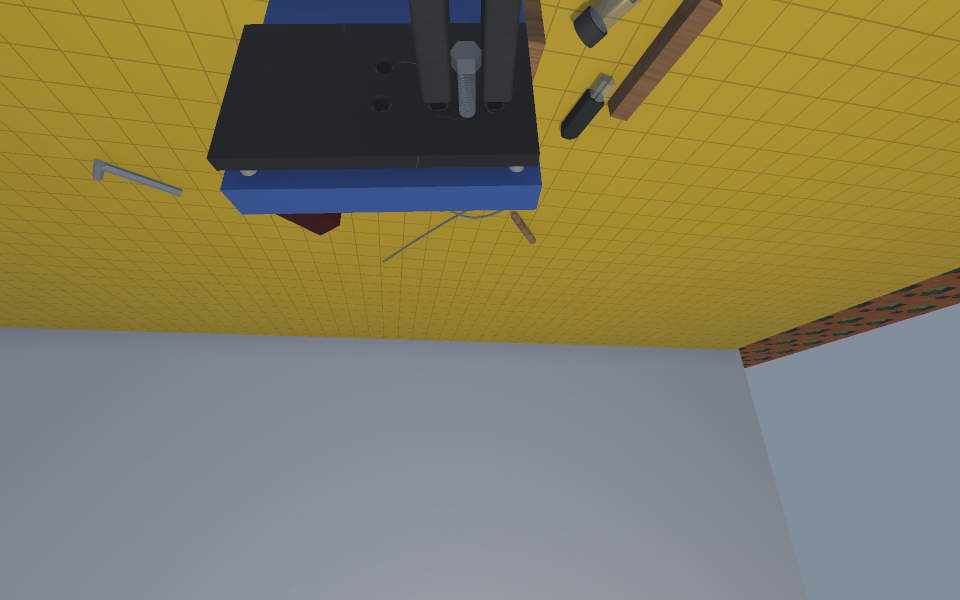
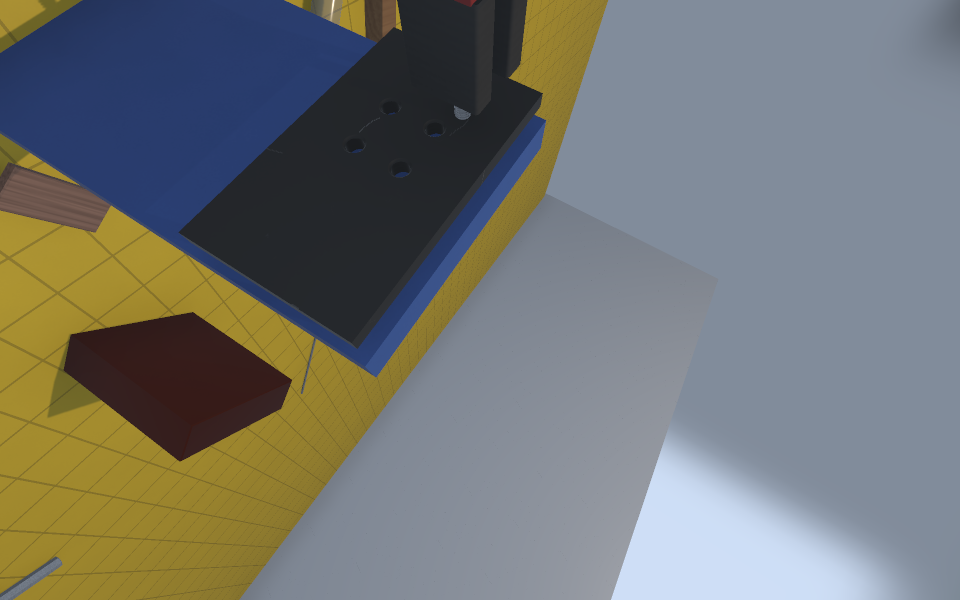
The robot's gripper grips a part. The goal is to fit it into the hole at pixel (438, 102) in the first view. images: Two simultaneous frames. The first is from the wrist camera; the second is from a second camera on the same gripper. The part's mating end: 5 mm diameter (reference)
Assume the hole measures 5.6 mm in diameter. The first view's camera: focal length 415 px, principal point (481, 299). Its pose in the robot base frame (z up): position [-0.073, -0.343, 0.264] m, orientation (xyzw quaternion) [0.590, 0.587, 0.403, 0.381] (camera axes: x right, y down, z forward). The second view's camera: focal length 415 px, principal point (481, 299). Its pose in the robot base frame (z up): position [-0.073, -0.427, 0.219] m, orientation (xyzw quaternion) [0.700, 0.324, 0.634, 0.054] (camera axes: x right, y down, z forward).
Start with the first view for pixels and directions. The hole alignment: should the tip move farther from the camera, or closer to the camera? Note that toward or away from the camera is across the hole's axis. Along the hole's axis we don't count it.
farther

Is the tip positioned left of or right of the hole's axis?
right

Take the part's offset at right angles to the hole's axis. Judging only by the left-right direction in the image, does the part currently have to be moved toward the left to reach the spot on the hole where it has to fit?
Yes

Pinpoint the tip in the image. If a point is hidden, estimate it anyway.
(467, 112)

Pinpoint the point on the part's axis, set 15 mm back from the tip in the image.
(466, 67)

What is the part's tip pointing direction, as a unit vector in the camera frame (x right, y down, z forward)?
[-0.01, 0.39, 0.92]

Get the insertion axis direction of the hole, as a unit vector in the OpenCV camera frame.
[-0.01, 0.39, 0.92]

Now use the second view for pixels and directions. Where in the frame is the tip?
(462, 114)

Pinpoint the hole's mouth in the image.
(434, 127)

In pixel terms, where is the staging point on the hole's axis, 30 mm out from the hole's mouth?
(423, 28)

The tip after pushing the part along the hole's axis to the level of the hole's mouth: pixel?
(462, 114)

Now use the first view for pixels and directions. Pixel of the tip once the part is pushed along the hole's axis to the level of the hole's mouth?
(467, 112)
